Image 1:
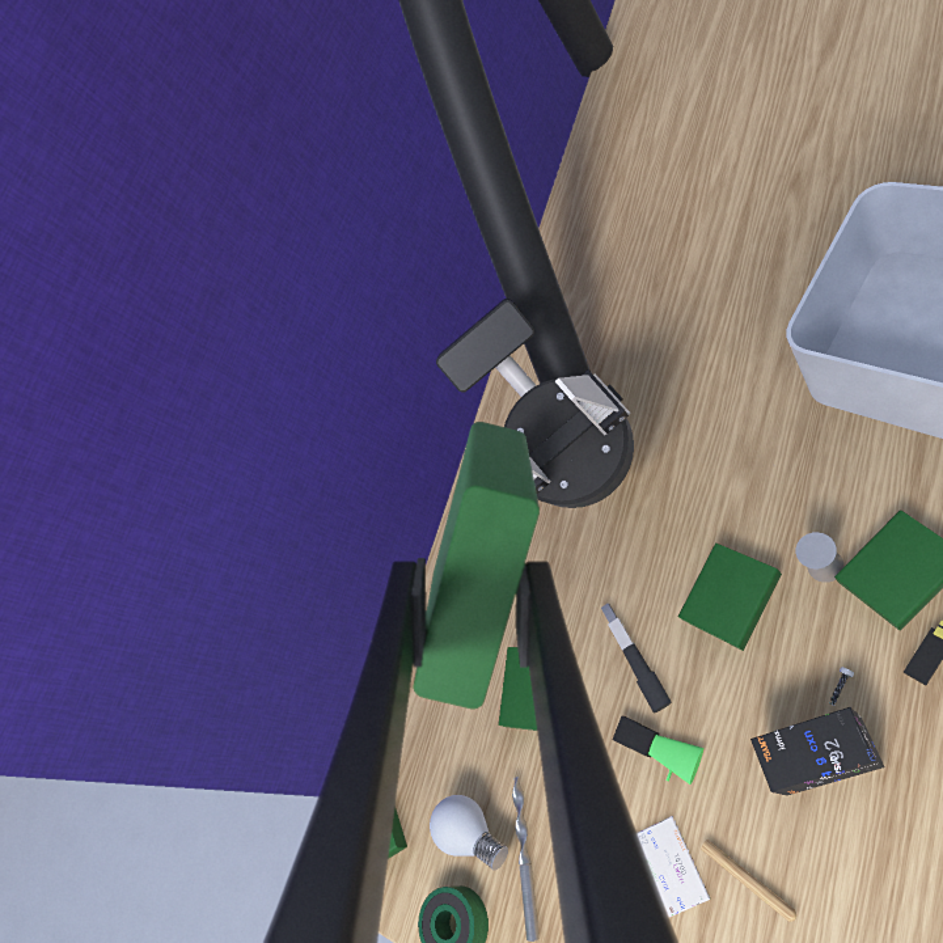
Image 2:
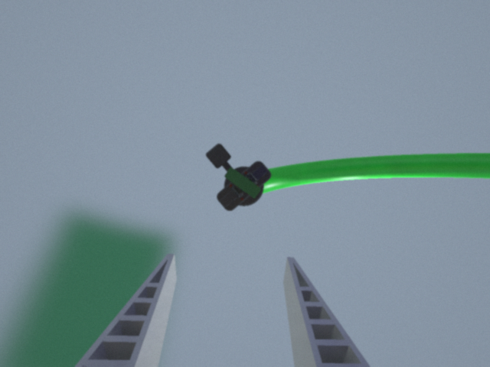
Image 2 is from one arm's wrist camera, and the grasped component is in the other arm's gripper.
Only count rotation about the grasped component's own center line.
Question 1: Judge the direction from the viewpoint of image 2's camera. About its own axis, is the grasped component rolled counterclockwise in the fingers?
yes

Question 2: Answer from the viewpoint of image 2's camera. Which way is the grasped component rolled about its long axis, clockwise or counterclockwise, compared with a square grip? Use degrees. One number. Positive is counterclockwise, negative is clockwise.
14

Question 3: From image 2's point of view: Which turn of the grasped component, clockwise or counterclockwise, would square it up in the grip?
clockwise

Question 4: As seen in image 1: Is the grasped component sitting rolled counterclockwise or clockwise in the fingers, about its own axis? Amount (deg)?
14° clockwise
